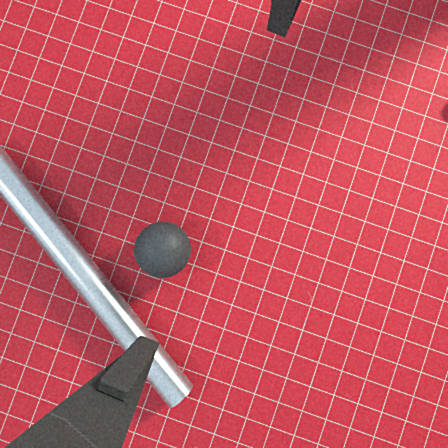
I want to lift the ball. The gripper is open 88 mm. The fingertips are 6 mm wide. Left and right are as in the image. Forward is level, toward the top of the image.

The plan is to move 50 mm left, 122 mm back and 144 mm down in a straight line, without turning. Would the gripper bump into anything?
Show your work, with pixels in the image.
Path of the gripper's tip: (214, 183) to (142, 408)
Height above the table: 156 mm to 12 mm
Nothing is in the way.
Answer: No.
